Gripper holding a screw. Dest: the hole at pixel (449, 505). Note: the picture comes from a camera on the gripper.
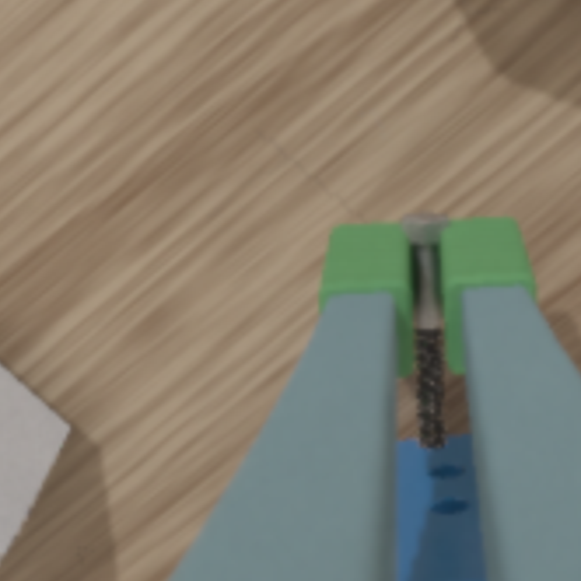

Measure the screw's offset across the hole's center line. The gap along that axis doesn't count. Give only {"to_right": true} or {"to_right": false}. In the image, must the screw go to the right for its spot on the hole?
{"to_right": true}

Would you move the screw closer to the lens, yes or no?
Yes

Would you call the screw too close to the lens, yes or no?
No

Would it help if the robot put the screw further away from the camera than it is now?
No

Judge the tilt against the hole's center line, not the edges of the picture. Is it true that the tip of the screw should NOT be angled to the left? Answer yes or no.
yes

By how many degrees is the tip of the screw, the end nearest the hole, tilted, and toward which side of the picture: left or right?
3.2° to the left
